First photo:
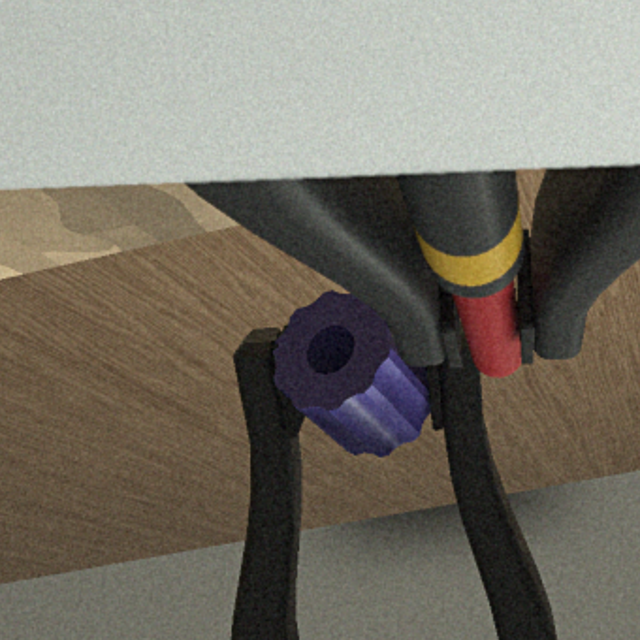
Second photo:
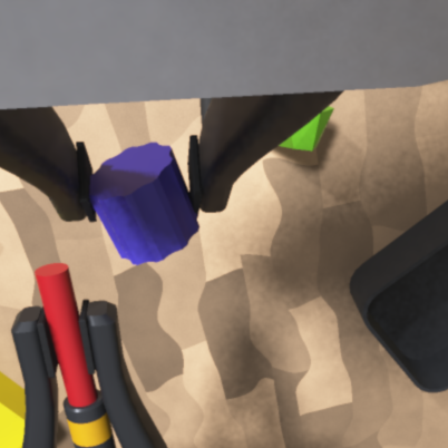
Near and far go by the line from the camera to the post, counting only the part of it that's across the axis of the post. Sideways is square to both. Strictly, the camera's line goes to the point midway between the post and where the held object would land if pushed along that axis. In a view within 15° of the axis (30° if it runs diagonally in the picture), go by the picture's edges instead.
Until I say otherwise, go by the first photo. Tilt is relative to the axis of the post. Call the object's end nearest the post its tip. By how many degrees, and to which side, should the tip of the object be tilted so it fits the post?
9° to the right

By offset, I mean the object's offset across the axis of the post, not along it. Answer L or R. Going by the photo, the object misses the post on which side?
L

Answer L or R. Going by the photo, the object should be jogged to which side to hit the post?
R

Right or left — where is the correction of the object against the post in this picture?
Right

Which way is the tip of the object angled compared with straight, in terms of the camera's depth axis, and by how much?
Away from the camera, 19°

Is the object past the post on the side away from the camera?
Yes
